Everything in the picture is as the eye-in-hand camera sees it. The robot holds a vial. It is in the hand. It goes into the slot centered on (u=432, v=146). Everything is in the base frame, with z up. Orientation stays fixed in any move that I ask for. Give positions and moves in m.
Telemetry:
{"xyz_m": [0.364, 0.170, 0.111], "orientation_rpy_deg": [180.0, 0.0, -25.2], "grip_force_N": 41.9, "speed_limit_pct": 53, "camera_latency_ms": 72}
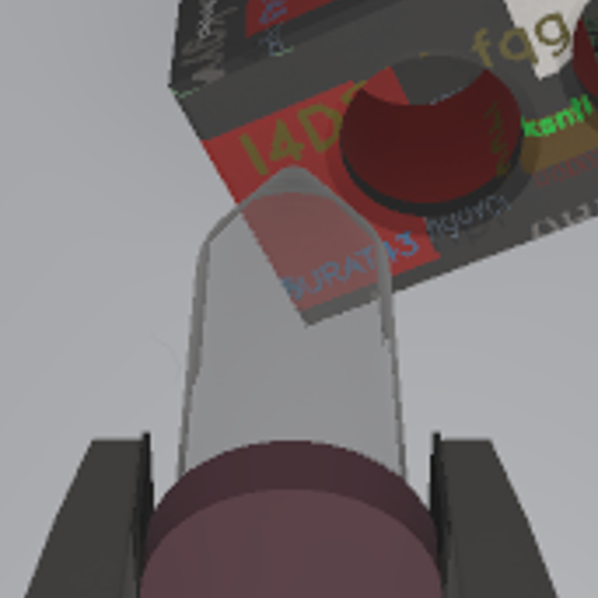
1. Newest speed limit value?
53%

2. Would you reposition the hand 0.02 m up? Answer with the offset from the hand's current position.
[0.000, 0.000, 0.020]
